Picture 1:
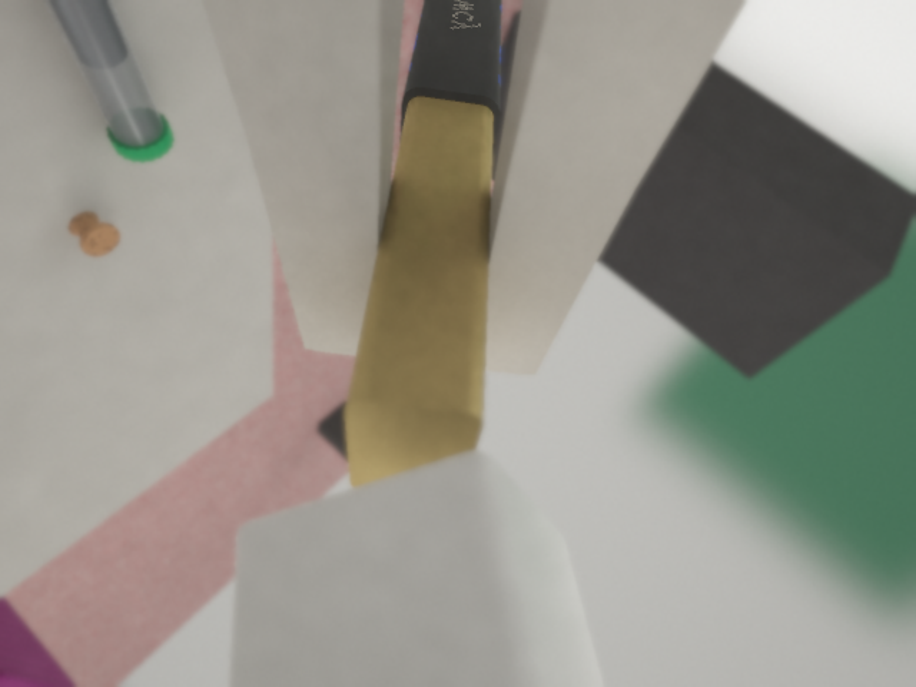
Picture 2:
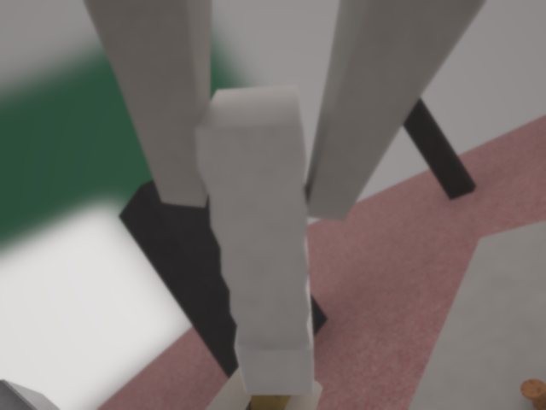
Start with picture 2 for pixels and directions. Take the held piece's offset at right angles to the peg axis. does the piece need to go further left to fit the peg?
no
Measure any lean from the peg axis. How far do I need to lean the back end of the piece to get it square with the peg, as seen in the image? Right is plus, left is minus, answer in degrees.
12°
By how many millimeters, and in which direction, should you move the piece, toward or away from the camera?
1.0 mm toward the camera
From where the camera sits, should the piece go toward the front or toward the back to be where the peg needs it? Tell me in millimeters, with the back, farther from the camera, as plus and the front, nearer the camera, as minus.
-1.0 mm
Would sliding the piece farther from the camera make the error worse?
Yes
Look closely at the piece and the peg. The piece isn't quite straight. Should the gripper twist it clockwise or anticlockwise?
clockwise
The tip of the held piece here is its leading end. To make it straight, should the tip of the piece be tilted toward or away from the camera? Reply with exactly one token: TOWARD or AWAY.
AWAY
